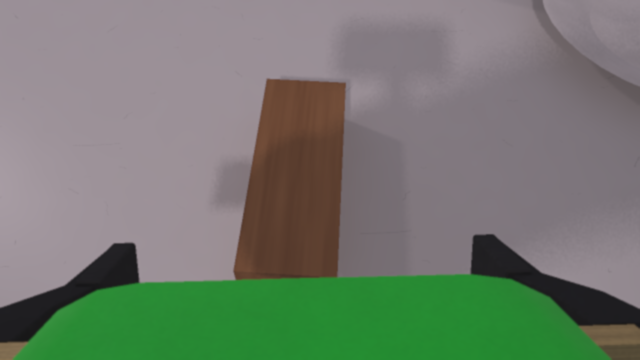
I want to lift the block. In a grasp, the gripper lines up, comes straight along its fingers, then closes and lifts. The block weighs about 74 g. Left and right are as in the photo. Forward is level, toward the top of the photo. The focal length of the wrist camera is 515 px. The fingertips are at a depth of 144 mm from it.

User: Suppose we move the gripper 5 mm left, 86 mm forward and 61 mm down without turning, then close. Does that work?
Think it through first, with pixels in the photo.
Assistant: Open fingertips: [201, 158] and [398, 154]
Their height above the table: 23 mm
Way in: clear.
The fingers overlap it by 13 mm from their tips.
Width at the pads: 42 mm
Once gripped, the pads press on it about 5° from head-on.
Weight: about 74 g
Center of mass: [297, 181]
The pads can hold that.
Answer: Yes

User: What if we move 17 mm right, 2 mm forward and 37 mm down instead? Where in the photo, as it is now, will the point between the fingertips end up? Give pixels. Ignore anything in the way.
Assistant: [355, 307]

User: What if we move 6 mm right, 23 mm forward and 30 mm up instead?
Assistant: [329, 129]
